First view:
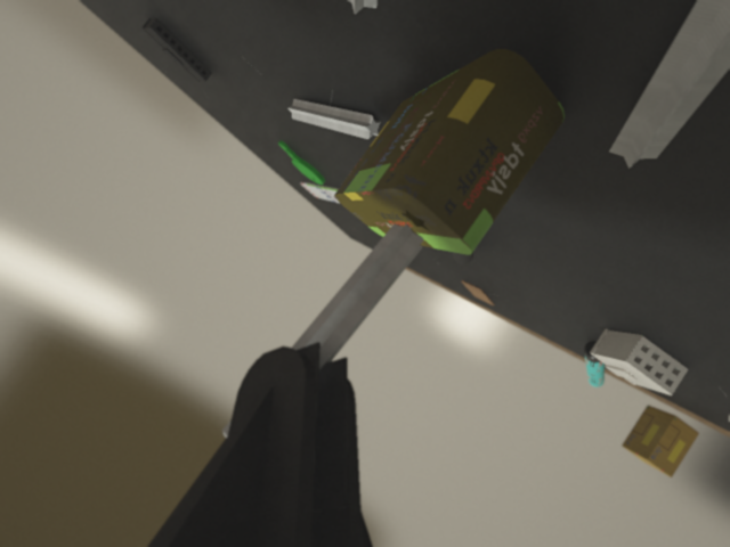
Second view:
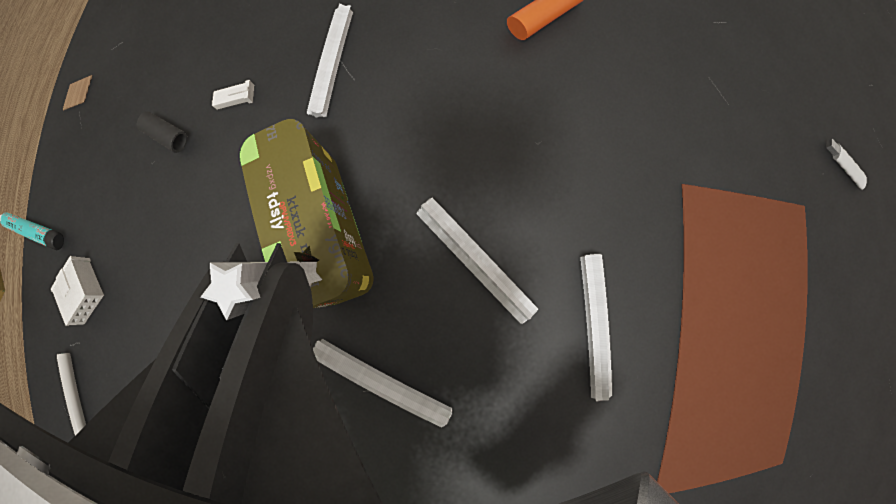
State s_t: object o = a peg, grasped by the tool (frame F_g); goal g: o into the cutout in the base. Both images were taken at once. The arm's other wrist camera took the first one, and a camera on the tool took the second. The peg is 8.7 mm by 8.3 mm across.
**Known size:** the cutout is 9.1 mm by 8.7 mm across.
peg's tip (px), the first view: x=411, y=233
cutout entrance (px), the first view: x=415, y=220
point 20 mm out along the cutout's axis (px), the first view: x=367, y=287
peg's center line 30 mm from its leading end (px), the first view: x=327, y=335
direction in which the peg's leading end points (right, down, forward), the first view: [0.62, -0.76, 0.21]
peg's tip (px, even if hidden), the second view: x=308, y=274
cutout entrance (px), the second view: x=305, y=260
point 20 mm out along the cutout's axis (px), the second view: x=277, y=255
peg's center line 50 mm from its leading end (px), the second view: x=244, y=285
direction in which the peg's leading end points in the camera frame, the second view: [-0.15, 0.04, 0.99]
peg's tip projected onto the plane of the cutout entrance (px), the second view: x=313, y=275
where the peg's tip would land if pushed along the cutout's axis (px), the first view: x=421, y=218
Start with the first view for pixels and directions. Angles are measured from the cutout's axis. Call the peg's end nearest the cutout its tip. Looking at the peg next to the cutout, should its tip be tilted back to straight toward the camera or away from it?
Its tip should be tilted back toward the camera.
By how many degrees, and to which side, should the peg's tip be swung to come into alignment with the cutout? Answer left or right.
3.7 degrees, left
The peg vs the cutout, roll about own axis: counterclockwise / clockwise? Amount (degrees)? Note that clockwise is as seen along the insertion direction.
clockwise, 20.5°
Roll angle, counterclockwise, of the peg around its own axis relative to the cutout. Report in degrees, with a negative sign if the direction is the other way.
-20.5
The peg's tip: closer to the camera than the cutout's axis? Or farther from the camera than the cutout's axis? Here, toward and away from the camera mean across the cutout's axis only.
closer
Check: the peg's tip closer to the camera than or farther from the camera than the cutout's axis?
closer
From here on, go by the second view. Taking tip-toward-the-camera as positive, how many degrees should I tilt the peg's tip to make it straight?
8.8 degrees
